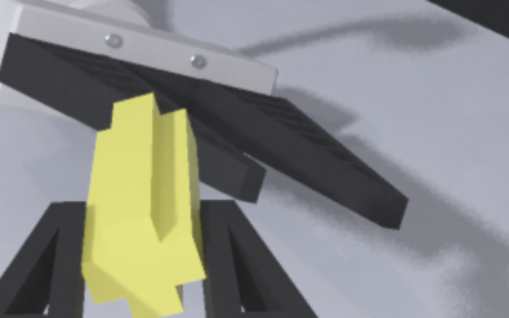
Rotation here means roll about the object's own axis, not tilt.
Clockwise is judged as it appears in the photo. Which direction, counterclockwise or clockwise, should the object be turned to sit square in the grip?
clockwise
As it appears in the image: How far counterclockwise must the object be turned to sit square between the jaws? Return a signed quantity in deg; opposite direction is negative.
-17
